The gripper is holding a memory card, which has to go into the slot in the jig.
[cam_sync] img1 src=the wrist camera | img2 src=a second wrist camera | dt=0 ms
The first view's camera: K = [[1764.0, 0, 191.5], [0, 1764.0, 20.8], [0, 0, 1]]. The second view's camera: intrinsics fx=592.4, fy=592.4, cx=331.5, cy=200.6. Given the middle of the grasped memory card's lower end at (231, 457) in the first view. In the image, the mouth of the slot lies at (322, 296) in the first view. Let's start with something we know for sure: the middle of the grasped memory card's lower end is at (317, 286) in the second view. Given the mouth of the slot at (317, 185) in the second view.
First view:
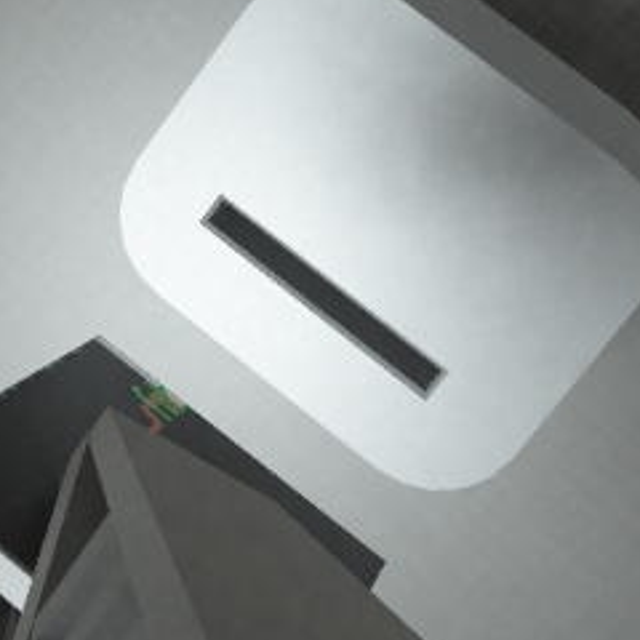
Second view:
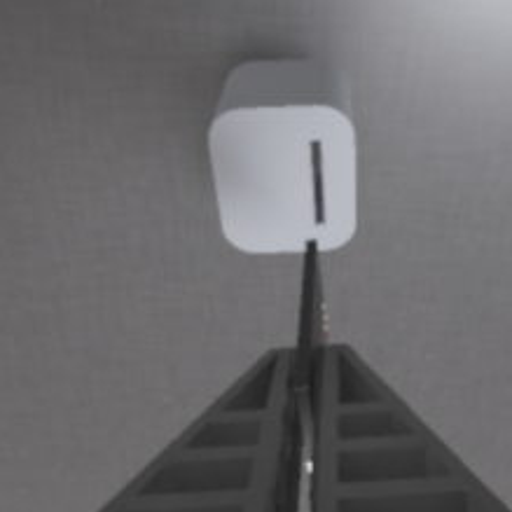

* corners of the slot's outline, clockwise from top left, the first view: (221, 200), (441, 372), (424, 393), (205, 221)
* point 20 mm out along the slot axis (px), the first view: (274, 358)
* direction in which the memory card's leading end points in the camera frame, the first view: [0.28, -0.02, 0.96]
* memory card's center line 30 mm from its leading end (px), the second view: (309, 426)
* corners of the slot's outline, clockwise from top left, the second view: (309, 141), (320, 141), (324, 224), (315, 225)
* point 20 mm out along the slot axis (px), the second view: (317, 231)
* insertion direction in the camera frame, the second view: [-0.02, -0.54, 0.84]
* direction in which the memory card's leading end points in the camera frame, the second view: [0.02, -0.59, 0.80]
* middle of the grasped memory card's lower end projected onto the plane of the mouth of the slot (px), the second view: (316, 179)
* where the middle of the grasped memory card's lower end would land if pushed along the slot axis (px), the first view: (338, 306)
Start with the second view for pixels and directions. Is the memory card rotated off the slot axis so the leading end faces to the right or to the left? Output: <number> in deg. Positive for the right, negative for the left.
2
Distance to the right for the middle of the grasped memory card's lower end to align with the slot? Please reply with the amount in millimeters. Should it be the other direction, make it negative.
0.2
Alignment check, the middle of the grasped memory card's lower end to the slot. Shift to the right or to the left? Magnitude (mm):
right, 0.2 mm
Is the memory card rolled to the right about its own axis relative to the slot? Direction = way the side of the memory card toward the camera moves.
no
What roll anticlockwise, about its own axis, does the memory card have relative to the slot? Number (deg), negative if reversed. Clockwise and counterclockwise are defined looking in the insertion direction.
2
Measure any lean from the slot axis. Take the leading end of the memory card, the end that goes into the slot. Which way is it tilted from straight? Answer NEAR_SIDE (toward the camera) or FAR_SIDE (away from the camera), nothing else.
NEAR_SIDE
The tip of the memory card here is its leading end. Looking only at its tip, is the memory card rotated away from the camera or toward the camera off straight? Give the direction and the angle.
Toward the camera, 4°
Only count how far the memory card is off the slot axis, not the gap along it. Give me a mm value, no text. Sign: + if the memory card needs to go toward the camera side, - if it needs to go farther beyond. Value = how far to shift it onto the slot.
-1.7
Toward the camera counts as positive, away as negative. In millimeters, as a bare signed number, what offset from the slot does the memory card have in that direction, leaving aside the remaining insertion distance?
1.7
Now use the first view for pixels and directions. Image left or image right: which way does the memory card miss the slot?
Image right
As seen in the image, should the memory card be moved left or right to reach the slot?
Left
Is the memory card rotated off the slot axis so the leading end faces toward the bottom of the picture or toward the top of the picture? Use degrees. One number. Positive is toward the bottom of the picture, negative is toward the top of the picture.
4
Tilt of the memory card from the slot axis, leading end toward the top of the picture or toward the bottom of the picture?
down
